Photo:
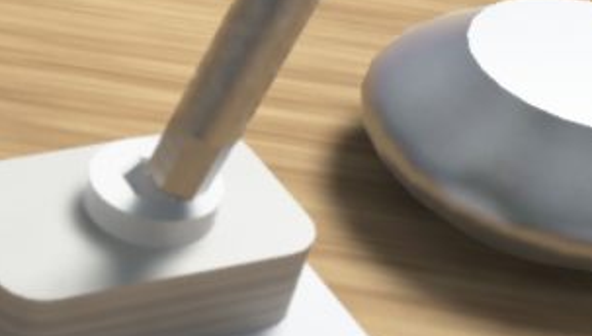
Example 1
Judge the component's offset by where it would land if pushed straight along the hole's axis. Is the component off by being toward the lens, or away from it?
Toward the lens, 4.0 mm.
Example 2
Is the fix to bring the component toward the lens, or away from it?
Away from the lens, 4.0 mm.
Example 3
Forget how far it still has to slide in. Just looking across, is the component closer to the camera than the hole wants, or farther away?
closer
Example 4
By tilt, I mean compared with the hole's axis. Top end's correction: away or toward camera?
toward
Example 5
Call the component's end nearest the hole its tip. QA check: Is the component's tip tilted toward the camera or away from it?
The tip is tilted 7.9° toward the camera.
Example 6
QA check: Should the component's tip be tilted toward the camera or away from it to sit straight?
The tip should be tilted 7.9° away from the camera.
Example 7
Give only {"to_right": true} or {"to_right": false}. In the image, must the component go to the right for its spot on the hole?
{"to_right": false}
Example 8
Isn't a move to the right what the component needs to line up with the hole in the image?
No
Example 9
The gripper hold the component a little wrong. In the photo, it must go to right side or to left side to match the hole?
Left side
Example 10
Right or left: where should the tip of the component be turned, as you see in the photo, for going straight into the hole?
right
